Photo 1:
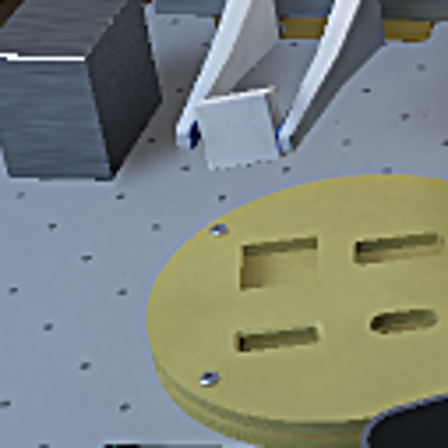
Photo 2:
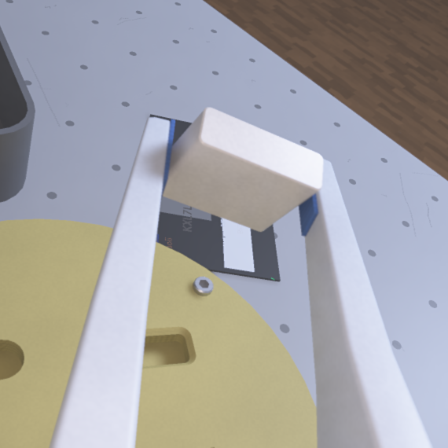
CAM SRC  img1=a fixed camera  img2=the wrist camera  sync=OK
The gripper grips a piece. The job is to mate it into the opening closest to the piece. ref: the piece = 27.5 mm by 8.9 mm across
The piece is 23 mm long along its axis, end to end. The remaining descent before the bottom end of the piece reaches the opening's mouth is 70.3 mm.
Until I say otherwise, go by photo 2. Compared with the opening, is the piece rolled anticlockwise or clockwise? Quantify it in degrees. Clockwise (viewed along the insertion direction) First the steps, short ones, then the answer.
Across its lower end, its midline runs from x=155, y=175 to x=265, y=216
Matched to the opening, that would run from x=154, y=190 to x=265, y=201
So it's rolled about 16° clockwise
So: 16° clockwise
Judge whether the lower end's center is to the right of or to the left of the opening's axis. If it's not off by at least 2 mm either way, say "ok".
right
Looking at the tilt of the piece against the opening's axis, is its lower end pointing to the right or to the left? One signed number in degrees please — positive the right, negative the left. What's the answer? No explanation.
-15
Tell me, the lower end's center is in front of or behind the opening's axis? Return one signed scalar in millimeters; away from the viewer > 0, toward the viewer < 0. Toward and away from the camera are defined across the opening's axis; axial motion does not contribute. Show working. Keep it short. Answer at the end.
Photo 2: lower end at x=212, y=196, opening at x=142, y=348
Photo 1: lower end at x=250, y=161, opening at x=278, y=336
Let g be the gap along the axis, d the offset away from photo 2's camera, and s the offset to the right in photo 2
s ≈ 2.5 mm
In photo 2 it looks 34.8 mm out along the axis: 0.56 g + 0.83 d - 0.01 s = 34.8
In photo 1 it looks 59.6 mm out along the axis: 0.8 g - 0.49 d + 0.34 s = 59.6
Solving: g = 70.1 mm, d = -5.4 mm
So: -5.4
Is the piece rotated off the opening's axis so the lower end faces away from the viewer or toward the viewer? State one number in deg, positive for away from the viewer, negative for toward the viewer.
15
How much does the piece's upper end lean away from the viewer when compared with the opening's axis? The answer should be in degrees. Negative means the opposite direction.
-15
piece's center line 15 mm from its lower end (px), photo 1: x=239, y=119
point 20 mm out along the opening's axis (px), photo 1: x=270, y=291
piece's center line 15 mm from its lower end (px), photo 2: x=245, y=166
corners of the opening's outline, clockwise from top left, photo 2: x=92, y=336, x=185, y=330, x=192, y=359, x=95, y=367
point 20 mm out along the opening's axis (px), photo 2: x=158, y=308
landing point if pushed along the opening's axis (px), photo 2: x=144, y=367
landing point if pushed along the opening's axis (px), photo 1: x=279, y=326
